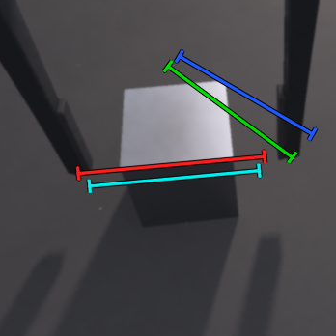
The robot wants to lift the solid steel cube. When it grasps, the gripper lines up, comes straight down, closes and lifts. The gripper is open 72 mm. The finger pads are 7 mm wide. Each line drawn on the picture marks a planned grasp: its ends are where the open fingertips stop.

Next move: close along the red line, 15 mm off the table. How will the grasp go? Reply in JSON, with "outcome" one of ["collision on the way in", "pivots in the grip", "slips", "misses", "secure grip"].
{"outcome": "secure grip"}
